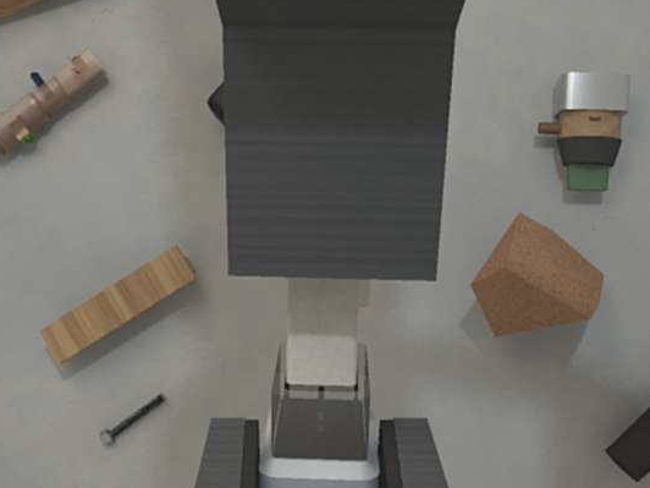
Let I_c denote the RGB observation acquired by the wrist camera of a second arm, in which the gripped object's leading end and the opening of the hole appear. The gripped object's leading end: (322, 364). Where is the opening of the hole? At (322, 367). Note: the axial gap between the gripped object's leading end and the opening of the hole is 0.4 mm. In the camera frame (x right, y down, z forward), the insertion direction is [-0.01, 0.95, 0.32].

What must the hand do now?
It's lined up and straight, so guide it straight in.

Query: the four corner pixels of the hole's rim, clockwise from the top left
(290, 345), (356, 346), (358, 392), (283, 390)

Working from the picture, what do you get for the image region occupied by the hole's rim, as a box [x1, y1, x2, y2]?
[283, 345, 358, 392]

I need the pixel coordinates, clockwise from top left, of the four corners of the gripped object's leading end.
(292, 343), (353, 344), (356, 388), (286, 386)

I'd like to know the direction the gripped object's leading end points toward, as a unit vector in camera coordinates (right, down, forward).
[-0.01, 0.95, 0.32]

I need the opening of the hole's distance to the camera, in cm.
11.0 cm

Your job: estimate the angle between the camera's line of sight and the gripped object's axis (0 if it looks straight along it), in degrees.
68

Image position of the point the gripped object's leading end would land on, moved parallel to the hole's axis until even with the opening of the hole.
(322, 367)

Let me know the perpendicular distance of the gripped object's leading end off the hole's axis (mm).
0
